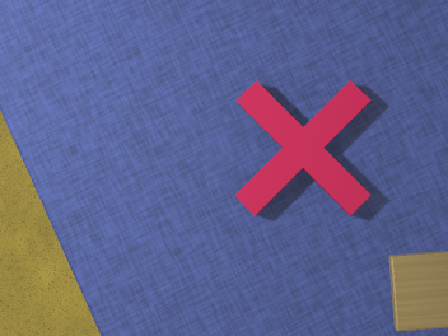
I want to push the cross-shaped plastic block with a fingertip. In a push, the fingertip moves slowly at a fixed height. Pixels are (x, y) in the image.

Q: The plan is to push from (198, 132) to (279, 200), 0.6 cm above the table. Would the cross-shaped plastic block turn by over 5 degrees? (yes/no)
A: yes
